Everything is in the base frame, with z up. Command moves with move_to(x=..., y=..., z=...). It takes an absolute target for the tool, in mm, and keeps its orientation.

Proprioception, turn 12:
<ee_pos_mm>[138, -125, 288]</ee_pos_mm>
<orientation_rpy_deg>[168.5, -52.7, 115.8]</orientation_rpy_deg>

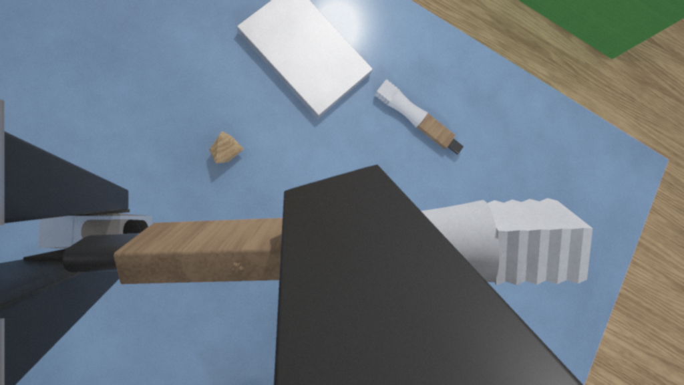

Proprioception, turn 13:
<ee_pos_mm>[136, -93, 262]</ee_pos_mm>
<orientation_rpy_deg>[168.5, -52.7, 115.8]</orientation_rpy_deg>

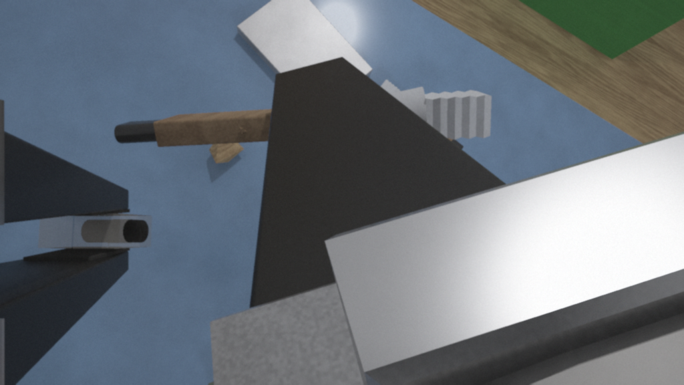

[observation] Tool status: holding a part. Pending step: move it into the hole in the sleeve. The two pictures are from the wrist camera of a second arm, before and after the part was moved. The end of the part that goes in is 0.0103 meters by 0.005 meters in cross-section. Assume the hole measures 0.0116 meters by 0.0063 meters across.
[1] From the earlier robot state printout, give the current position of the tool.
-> [136, -93, 262]
